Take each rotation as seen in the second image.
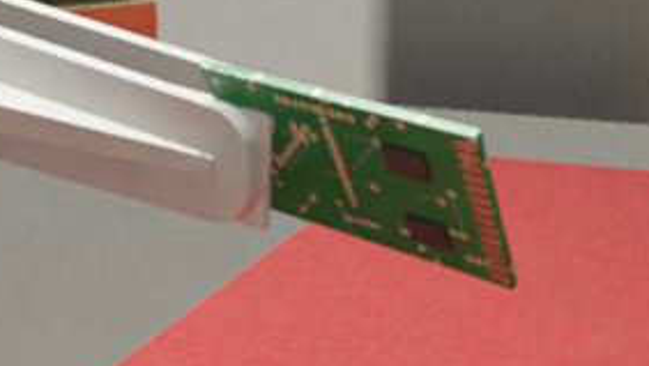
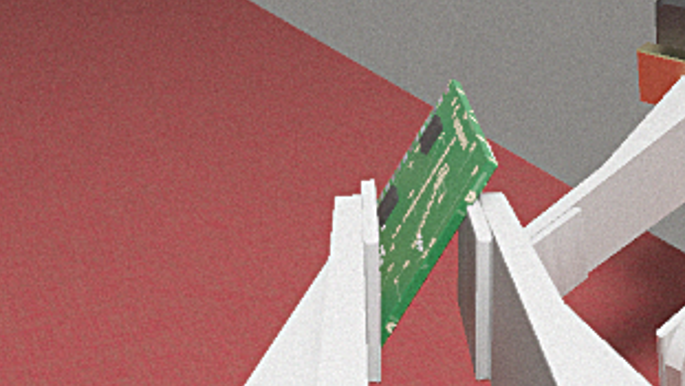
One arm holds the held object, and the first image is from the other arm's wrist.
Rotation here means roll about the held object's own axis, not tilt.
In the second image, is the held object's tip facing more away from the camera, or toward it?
Away
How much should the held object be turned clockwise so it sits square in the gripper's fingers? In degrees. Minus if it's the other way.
-31
